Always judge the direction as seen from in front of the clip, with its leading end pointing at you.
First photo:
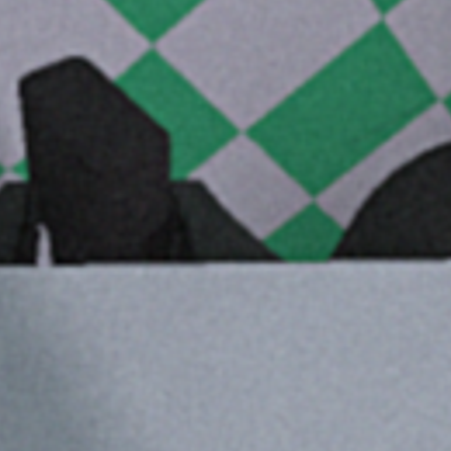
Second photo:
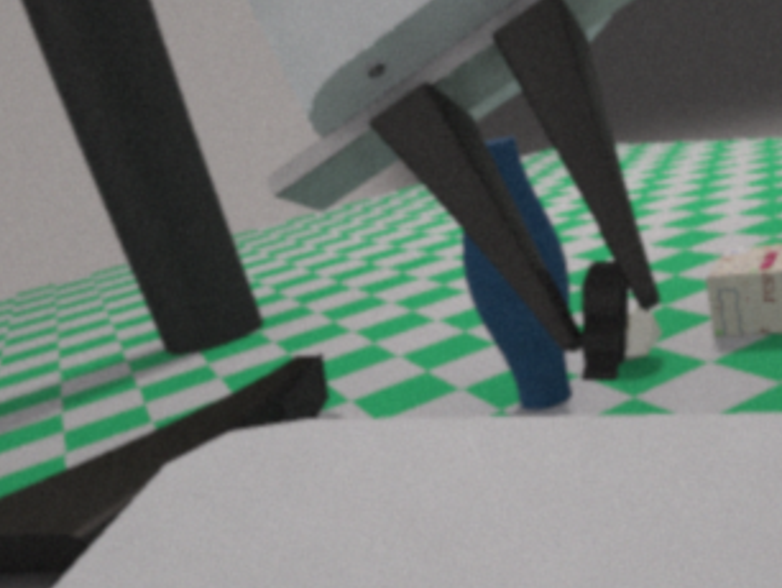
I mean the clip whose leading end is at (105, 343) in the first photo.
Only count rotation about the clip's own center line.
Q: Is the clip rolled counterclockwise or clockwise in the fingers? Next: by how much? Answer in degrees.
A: Clockwise, 31°
